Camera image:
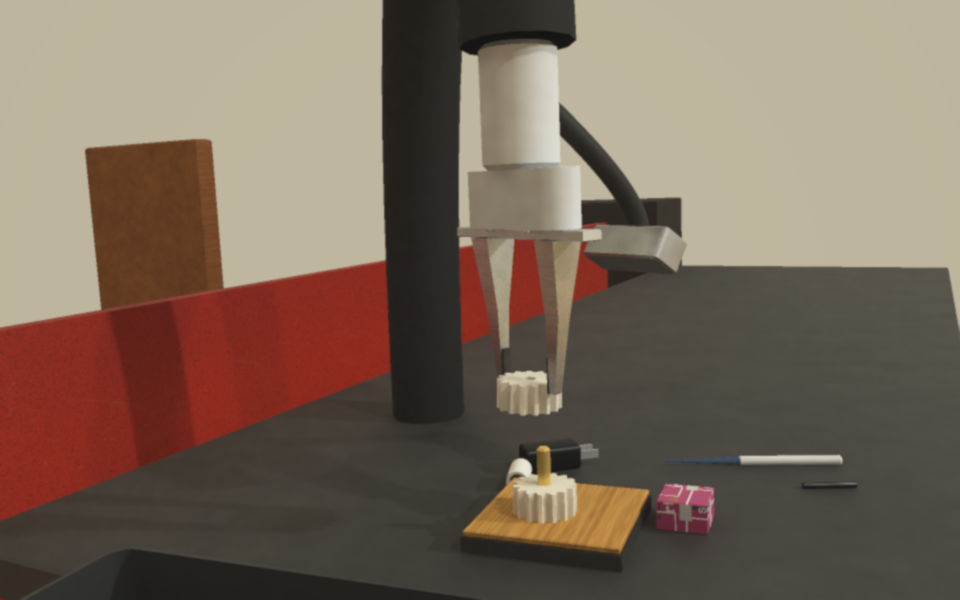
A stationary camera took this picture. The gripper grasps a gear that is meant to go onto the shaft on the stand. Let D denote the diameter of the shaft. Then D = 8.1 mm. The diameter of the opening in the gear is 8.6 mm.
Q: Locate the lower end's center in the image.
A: (529, 406)
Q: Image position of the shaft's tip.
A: (543, 447)
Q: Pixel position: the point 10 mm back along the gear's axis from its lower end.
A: (529, 390)
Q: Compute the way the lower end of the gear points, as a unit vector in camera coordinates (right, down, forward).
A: [0.01, 0.99, 0.15]
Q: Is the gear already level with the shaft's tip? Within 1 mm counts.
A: no
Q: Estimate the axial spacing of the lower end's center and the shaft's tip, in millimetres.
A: 24.6
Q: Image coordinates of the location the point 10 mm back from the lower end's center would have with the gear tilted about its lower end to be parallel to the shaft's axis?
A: (528, 390)
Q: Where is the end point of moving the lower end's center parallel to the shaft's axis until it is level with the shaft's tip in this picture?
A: (530, 445)
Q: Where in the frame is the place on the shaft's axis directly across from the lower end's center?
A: (542, 407)
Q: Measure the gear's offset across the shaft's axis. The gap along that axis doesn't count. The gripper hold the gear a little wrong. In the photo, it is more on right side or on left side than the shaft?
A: Left side
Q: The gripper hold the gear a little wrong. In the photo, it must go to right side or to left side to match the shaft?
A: Right side
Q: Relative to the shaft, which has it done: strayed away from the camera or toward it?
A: away
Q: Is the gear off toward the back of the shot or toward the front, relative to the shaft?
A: Toward the back
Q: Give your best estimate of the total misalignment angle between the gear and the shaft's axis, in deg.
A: 2.0
